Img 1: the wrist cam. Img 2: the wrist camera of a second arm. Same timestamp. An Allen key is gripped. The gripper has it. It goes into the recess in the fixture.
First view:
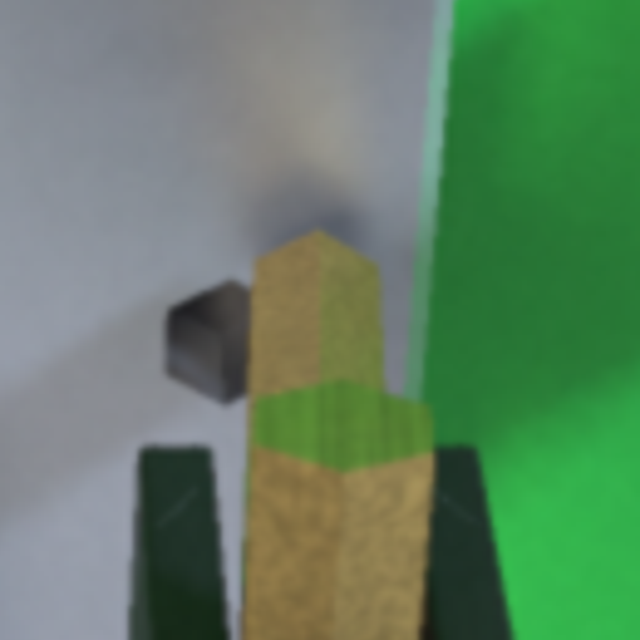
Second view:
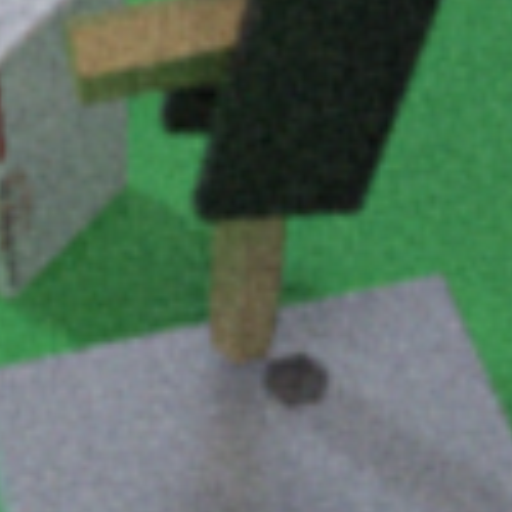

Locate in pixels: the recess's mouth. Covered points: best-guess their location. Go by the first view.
(227, 343)

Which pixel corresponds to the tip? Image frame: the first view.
(314, 292)

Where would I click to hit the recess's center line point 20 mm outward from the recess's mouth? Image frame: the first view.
(239, 504)

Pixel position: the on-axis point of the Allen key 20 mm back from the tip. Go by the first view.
(315, 448)

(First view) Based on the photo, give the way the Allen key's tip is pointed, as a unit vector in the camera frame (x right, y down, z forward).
[0.10, -0.49, 0.87]

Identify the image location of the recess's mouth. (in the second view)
(296, 380)

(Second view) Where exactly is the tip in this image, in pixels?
(242, 338)

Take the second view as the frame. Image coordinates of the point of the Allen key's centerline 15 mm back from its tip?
(247, 265)

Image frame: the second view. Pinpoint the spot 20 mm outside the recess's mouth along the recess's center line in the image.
(308, 276)

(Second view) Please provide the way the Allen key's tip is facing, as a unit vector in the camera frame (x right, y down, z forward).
[0.02, 0.50, 0.86]

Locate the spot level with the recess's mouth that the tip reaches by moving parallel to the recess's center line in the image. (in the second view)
(241, 359)

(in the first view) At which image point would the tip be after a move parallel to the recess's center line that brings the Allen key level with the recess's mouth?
(310, 260)

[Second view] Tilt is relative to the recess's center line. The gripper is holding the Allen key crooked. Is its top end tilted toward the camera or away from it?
toward

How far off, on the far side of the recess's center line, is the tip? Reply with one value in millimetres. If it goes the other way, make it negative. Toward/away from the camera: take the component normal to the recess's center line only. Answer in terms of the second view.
2

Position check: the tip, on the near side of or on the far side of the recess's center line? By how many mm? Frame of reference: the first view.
5 mm to the near side

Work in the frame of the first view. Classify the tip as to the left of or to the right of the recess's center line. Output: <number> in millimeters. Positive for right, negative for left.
5

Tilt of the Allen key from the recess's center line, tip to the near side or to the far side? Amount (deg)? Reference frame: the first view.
1° to the far side
